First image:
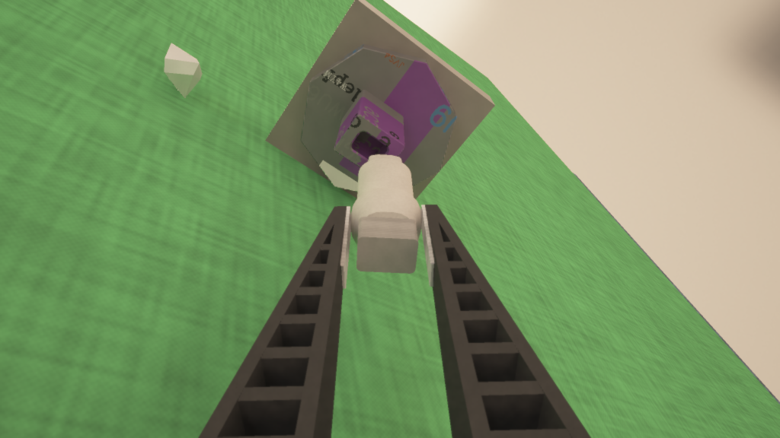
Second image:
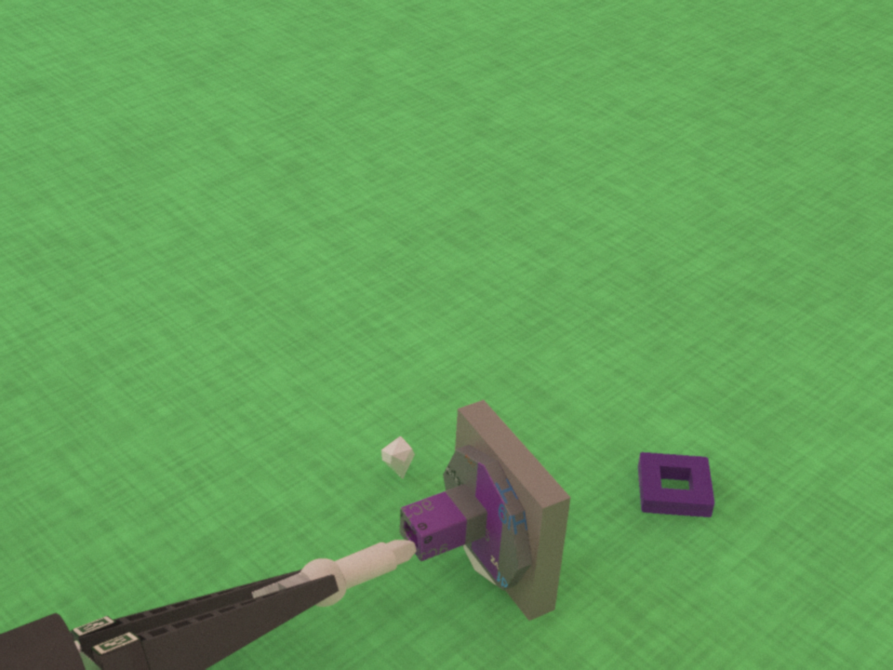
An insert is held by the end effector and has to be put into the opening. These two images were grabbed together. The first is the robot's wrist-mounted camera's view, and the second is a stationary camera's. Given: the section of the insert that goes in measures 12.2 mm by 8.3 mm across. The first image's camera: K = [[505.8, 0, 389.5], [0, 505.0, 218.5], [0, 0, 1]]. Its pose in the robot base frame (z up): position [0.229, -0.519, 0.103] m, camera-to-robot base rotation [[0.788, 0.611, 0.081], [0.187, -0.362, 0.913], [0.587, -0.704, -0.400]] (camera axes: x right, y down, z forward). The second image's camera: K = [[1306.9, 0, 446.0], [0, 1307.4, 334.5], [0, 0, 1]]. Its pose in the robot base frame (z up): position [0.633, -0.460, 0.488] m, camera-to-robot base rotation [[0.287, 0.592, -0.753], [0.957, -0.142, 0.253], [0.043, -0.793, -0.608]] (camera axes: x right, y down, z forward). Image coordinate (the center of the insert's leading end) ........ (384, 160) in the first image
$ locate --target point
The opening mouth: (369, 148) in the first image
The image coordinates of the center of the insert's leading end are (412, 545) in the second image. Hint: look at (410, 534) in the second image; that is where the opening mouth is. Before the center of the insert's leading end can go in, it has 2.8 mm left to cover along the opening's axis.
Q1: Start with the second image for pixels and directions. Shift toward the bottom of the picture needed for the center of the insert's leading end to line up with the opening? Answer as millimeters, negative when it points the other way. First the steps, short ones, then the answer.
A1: Tip at (412, 545), opening at (410, 534)
Gap along the axis ≈ 2.8 mm
Pushed straight in, it lands at (417, 543)
Its miss has a component of 11.1 px toward the bottom of the picture
Scale that way ≈ 2.16 px/mm
Offset = 11.1 / 2.16 = 5.1 mm
Answer: -5.1

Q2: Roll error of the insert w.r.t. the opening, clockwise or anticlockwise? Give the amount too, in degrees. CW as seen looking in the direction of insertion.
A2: 32° anticlockwise

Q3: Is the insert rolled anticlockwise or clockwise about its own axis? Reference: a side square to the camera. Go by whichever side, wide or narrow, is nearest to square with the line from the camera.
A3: clockwise

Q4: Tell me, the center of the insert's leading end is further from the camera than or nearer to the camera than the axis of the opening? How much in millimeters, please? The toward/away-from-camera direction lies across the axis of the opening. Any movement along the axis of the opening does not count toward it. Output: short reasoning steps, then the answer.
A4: The second image: tip at (412, 545), opening at (410, 534)
The first image: tip at (384, 160), opening at (369, 148)
Let g be the gap along the axis, d the offset away from the second image's camera, and s the offset downward in the second image
s ≈ 5.1 mm
In the second image it looks 1.1 mm out along the axis: 0.94 g + 0.35 d = 1.1
In the first image it looks 6.2 mm across the axis (right is positive): -0.93 d + 0.37 s = 6.2
Solving: g = 2.9 mm, d = -4.6 mm
Answer: 4.6 mm nearer

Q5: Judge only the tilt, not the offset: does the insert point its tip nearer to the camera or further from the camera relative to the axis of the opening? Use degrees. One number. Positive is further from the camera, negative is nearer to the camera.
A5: 1
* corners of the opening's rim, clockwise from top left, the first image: (362, 130), (389, 148), (376, 165), (349, 147)
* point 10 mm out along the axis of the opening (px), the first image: (368, 158)
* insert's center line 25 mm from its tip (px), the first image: (385, 189)
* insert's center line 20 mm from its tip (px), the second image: (374, 561)
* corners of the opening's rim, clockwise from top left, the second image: (404, 519), (417, 537), (416, 549), (403, 532)
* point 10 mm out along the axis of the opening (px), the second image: (391, 541)
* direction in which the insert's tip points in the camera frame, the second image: [0.85, -0.28, 0.44]
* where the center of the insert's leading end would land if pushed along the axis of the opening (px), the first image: (384, 157)
